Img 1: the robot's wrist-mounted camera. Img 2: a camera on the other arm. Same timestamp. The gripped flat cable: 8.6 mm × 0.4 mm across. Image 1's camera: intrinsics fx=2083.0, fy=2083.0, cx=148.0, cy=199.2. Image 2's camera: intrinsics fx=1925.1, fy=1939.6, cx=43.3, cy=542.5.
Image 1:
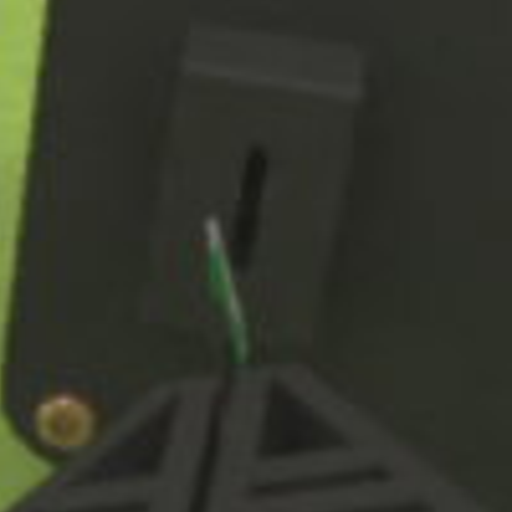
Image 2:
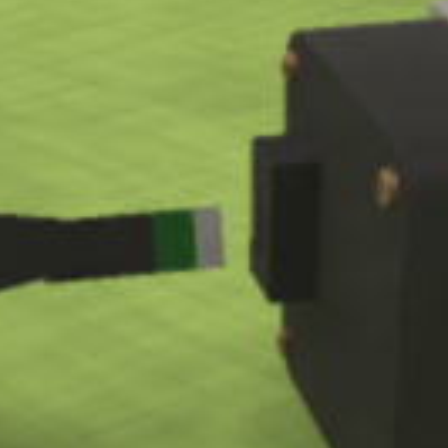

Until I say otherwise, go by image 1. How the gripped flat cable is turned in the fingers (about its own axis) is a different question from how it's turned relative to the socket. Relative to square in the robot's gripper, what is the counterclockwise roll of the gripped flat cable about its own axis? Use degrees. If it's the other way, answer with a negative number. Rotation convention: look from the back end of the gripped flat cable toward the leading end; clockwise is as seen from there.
0

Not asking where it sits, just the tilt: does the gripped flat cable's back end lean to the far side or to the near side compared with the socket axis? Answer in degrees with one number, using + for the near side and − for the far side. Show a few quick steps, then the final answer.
Leading end at (226, 275)
10 mm back along its center line: (231, 354)
If it were straight, that would be at (215, 357)
The difference has a component of 4.6 px to the near side
At about 13.67 px/mm, that's 4.6 / 13.67 = 0.3 mm
Its back end leans asin(0.3 / 10) = 2° that way, so its leading end points to the far side
Answer: +2

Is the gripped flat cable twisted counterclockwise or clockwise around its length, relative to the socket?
counterclockwise

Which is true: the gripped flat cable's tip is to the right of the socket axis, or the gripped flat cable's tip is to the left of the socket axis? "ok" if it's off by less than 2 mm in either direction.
ok

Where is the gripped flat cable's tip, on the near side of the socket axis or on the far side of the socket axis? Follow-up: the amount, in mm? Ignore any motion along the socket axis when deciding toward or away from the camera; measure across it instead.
far side, 2.1 mm

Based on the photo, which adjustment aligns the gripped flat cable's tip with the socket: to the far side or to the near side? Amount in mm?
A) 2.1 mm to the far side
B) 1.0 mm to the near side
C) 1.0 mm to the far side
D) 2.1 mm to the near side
D
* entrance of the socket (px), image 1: (248, 212)
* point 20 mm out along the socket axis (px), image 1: (230, 375)
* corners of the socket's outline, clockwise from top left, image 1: (248, 148), (271, 152), (248, 275), (226, 271)
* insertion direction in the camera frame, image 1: [0.10, -0.47, 0.88]
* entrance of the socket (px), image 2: (259, 221)
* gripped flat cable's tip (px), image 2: (222, 236)
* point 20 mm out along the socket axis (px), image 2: (118, 234)
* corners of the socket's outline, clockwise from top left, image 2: (258, 186), (260, 189), (259, 255), (257, 251)
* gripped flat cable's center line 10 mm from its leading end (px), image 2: (153, 242)
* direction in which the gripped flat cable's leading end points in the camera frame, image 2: [0.98, -0.12, 0.18]
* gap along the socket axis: 5.0 mm
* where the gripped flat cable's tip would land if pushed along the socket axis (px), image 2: (257, 233)
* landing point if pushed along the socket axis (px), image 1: (230, 237)
